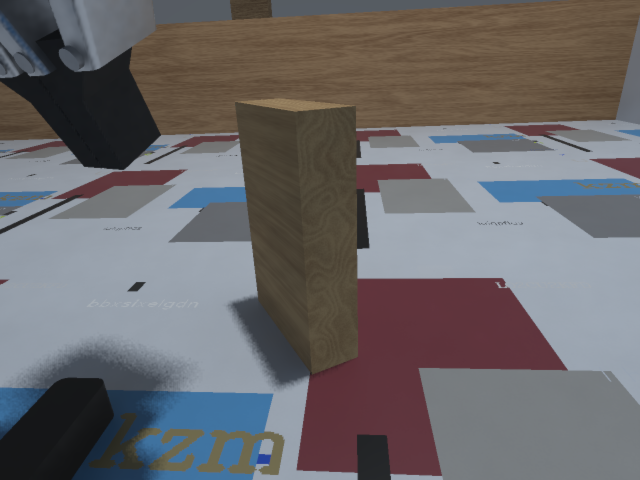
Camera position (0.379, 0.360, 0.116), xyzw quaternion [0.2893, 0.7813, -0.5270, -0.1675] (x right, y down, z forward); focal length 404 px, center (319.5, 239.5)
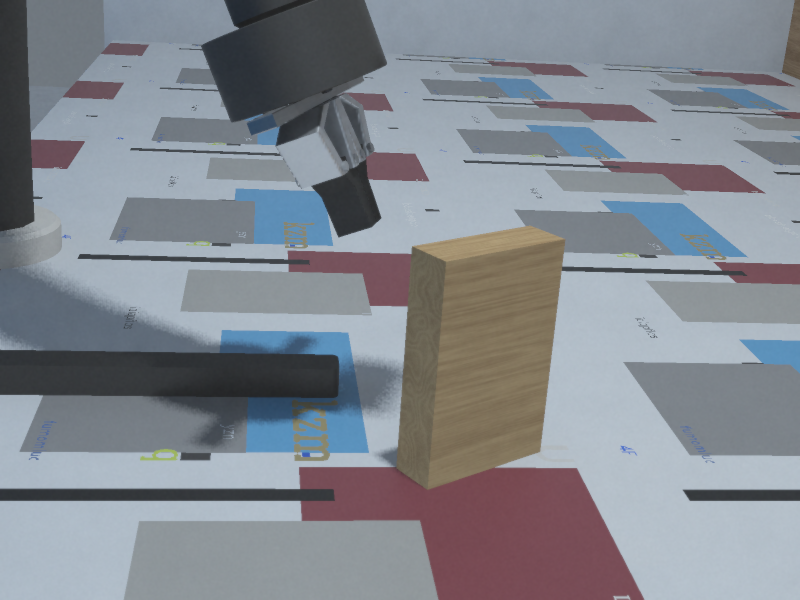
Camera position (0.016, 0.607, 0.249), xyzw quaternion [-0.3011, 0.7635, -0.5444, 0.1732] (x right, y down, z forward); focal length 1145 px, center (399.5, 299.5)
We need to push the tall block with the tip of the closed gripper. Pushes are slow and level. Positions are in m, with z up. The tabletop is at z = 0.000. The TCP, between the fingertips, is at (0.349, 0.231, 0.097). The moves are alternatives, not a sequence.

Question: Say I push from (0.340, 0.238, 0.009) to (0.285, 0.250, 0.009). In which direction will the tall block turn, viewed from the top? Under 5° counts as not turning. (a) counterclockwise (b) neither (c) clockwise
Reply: a

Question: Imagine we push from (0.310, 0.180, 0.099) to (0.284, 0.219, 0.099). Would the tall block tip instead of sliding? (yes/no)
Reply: yes

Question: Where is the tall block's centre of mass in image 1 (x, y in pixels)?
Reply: (295, 226)
